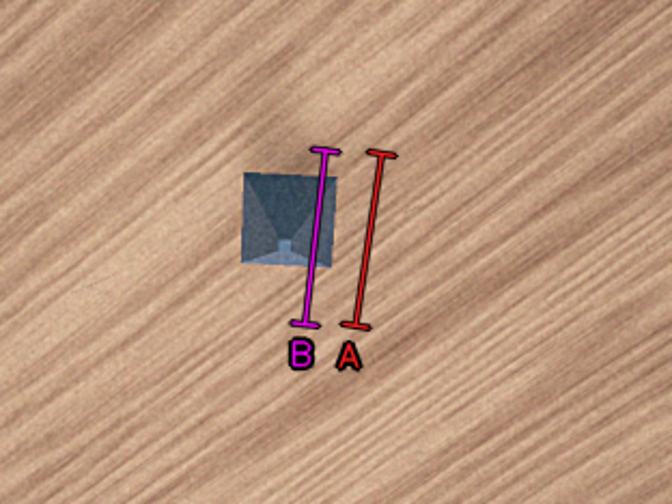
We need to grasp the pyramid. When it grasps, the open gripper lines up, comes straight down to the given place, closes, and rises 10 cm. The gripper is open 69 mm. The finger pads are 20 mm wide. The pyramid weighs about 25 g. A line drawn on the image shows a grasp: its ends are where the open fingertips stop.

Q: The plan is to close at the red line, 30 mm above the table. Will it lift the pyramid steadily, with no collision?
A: No
